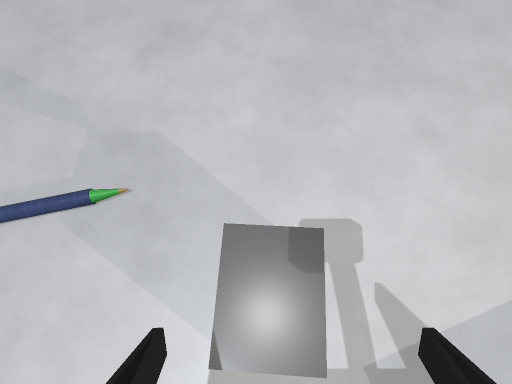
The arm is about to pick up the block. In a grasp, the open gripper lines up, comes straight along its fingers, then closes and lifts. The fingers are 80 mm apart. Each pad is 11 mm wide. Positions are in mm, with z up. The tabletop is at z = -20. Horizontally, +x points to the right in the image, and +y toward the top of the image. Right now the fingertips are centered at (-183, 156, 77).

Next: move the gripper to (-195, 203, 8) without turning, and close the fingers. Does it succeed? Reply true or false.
true

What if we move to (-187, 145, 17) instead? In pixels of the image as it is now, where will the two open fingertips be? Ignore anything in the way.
(192, 359) and (358, 359)

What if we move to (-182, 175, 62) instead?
(184, 283) and (394, 282)

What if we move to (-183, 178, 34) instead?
(198, 284) and (368, 283)

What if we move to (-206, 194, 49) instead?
(142, 243) and (319, 242)

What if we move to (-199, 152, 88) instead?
(93, 361) and (380, 361)

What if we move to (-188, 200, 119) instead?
(112, 153) and (445, 147)
